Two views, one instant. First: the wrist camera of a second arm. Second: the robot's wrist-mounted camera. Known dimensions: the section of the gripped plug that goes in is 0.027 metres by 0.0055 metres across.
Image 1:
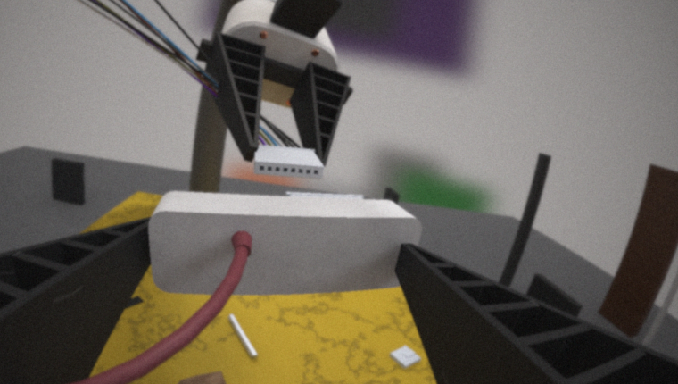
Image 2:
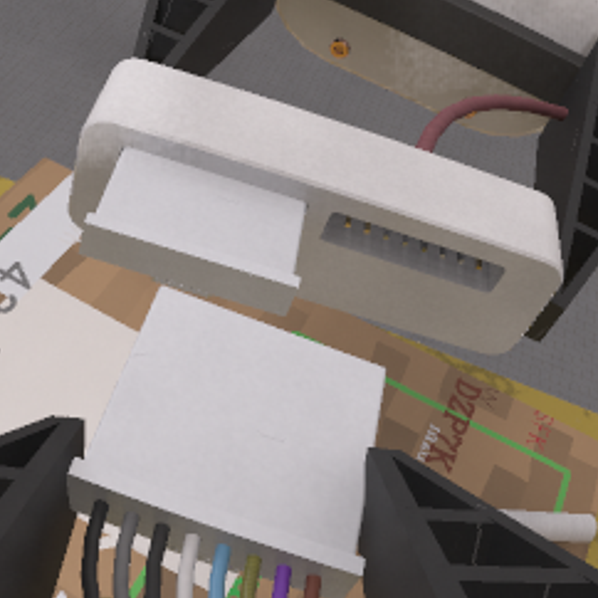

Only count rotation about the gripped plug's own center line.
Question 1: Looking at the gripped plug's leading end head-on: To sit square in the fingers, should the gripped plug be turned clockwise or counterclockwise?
clockwise

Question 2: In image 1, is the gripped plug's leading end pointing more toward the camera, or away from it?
toward

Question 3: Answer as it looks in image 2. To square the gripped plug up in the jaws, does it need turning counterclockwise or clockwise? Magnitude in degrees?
counterclockwise, 11°

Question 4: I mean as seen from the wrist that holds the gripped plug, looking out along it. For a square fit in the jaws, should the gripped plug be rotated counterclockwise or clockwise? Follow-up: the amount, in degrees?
counterclockwise, 11°
